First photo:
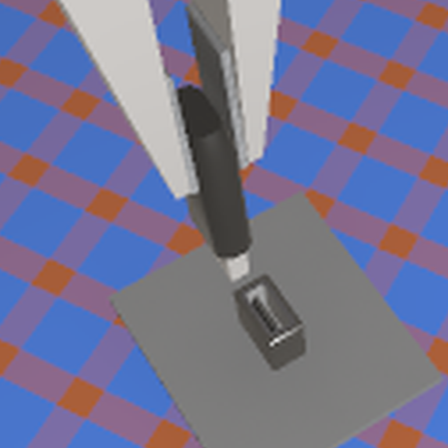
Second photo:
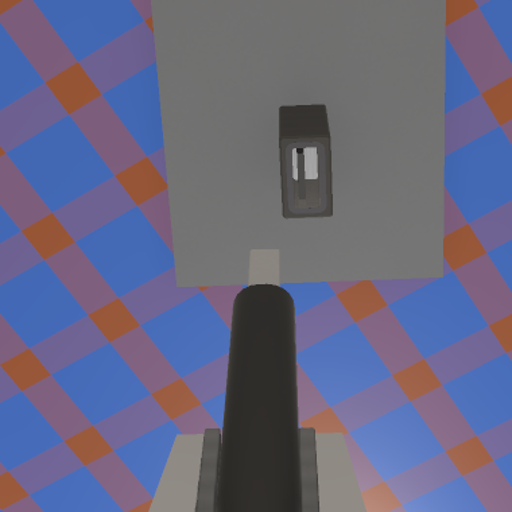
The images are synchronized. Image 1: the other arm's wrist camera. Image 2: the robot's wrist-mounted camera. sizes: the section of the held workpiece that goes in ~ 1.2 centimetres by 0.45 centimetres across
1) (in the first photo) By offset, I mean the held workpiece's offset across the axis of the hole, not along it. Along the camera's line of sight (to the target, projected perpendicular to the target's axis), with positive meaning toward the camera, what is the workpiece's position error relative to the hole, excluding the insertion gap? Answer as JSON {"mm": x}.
{"mm": 3.1}

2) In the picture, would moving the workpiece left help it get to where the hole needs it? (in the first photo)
No

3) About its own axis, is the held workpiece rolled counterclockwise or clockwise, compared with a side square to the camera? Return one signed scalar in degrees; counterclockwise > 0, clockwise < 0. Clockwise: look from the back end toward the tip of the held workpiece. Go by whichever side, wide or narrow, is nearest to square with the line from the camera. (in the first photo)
+18

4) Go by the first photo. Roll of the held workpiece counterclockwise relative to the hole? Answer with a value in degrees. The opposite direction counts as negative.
-2

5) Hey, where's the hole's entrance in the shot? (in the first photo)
(267, 308)

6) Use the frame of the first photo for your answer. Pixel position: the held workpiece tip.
(227, 256)

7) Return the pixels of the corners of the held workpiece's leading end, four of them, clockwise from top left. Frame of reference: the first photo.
(204, 240), (223, 230), (250, 272), (231, 282)

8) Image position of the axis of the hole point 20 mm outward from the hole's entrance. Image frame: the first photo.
(260, 268)

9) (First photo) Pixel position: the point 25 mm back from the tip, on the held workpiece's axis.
(213, 193)

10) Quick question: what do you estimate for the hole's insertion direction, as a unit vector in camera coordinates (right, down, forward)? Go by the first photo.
[-0.02, 0.49, 0.87]

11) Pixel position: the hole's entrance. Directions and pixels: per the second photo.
(306, 178)

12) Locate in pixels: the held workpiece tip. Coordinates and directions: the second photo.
(265, 283)

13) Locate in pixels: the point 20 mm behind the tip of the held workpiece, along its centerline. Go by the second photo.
(263, 371)

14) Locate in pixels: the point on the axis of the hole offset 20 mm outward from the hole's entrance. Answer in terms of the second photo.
(310, 232)

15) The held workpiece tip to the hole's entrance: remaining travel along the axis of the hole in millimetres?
33.7 mm

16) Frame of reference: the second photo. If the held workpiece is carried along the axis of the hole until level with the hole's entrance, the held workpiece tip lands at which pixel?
(268, 182)

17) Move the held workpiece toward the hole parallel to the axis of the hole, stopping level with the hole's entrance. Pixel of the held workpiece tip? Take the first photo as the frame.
(242, 325)
